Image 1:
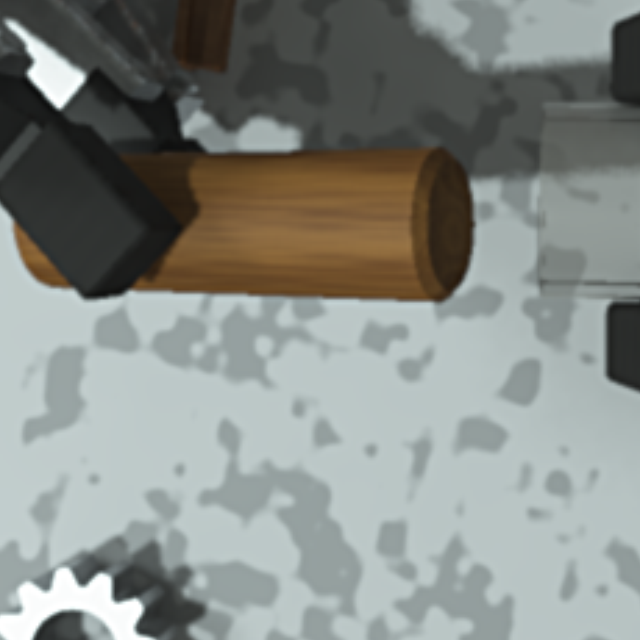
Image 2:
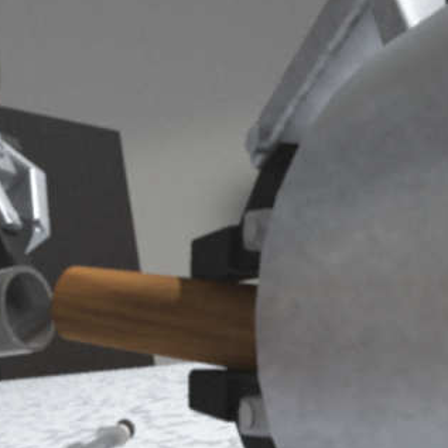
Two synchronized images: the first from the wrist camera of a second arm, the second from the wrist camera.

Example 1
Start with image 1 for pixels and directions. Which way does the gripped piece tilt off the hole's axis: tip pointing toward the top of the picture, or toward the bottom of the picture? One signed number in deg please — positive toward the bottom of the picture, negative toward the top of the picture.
-1

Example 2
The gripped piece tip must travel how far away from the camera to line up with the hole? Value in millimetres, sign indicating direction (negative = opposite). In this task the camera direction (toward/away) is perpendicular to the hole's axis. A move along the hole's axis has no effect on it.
0.2

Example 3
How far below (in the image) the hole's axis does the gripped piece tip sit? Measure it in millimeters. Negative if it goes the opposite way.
2.9

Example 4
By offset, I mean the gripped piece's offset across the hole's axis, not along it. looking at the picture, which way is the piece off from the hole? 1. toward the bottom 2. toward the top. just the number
1

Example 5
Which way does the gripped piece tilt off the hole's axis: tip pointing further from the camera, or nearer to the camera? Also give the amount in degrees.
15 degrees nearer

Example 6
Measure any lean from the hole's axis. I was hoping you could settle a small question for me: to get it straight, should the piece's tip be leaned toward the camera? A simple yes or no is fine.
No
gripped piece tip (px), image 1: (452,225)
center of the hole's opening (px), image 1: (542,201)
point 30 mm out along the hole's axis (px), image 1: (288,197)
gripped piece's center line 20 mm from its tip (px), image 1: (300,223)
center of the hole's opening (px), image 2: (29,308)
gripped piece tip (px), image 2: (69,302)
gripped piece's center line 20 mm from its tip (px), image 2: (140,312)
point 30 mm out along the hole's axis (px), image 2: (132,290)
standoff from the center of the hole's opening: 10.3 mm
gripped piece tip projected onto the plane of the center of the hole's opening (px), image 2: (36,308)
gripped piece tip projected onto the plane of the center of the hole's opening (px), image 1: (541,226)
